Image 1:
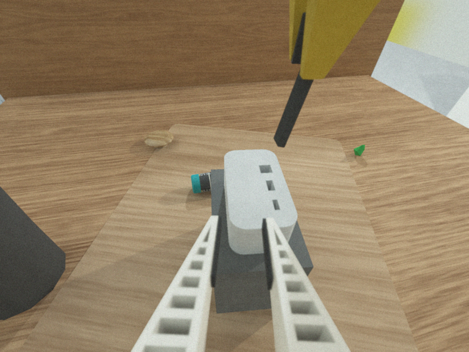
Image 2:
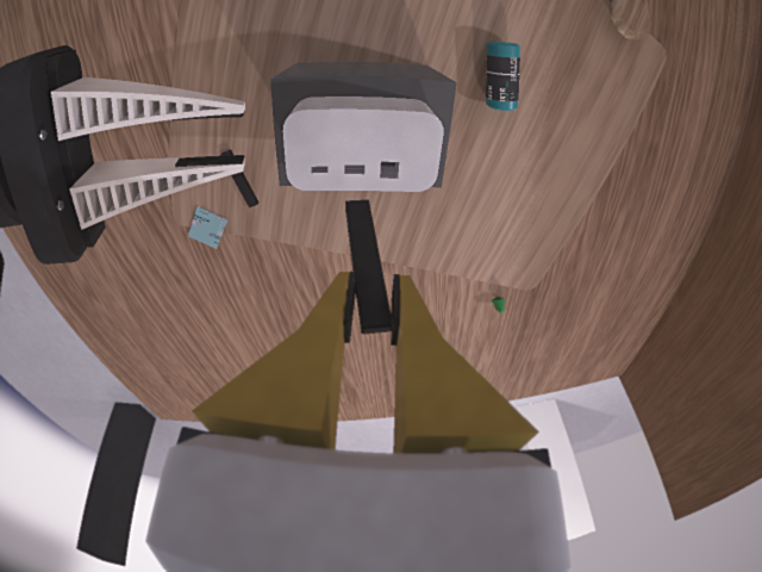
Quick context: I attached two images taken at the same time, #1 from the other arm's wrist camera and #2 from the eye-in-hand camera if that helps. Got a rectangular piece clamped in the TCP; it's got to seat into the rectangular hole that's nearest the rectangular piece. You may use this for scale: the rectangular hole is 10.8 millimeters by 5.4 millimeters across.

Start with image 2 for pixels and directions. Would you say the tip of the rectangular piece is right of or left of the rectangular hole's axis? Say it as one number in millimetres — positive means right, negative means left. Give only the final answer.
1.3
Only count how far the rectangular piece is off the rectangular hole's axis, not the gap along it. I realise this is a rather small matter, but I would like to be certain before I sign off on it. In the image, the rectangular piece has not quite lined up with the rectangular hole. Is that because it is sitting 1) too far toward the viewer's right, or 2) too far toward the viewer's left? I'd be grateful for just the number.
1
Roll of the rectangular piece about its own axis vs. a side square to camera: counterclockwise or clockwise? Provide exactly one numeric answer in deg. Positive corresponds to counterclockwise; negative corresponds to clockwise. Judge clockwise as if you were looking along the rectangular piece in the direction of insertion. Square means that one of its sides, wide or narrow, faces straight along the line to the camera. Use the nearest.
-8
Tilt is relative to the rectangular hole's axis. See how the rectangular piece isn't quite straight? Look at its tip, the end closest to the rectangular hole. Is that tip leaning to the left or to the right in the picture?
Left
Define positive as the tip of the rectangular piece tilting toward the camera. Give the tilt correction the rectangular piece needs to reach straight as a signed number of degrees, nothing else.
-13
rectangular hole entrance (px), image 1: (270, 185)
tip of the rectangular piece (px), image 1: (278, 143)
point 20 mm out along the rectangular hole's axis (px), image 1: (274, 165)
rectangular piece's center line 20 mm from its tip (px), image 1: (290, 114)
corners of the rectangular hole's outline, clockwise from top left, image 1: (265, 180), (272, 180), (275, 190), (268, 190)
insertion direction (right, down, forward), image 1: [-0.02, 0.73, 0.69]
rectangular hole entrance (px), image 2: (354, 169)
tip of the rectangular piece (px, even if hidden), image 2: (356, 203)
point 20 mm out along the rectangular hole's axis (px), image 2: (354, 185)
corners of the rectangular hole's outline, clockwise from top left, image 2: (344, 164), (364, 165), (364, 174), (344, 174)
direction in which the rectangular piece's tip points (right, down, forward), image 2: [-0.15, -0.82, 0.56]
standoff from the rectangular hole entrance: 37.2 mm
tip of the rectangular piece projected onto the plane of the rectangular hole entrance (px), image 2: (356, 169)
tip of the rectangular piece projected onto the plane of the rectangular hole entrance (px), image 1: (270, 184)
